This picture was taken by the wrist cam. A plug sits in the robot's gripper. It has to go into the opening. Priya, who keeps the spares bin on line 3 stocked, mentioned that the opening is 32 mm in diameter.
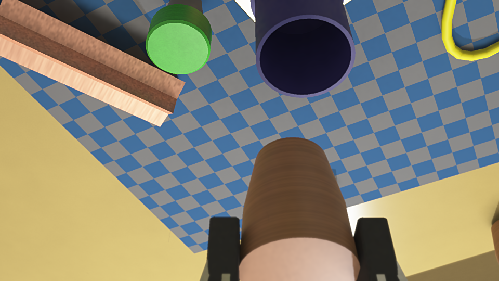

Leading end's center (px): [290, 162]
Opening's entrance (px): [305, 59]
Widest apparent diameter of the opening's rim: 92 px
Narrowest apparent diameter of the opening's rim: 75 px
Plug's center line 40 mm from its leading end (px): [298, 268]
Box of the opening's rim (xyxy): [259, 18, 351, 94]
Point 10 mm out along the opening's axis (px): [307, 76]
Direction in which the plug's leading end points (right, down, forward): [0.01, -0.69, 0.72]
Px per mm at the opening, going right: 2.9
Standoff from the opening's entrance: 31.3 mm
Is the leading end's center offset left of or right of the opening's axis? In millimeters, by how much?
Left, 8.6 mm
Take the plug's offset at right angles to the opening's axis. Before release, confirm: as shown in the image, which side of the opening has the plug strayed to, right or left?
Left
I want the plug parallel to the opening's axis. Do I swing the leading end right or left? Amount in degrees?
0 degrees
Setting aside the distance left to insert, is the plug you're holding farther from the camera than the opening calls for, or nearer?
Farther
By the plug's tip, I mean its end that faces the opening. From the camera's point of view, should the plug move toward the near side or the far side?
Toward the near side.
